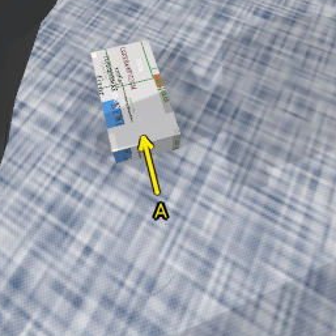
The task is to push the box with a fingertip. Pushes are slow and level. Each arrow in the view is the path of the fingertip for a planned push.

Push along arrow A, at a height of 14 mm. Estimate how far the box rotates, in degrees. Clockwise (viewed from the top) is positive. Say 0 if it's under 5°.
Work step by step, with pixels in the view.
The push goes from [157, 192] to [143, 137].
In the view, it goes mostly up.
The center of mass is at [133, 98].
The push's line passes through the center of mass.
Pushing up, through the center of mass, slides it with almost no turn.
Answer: 0
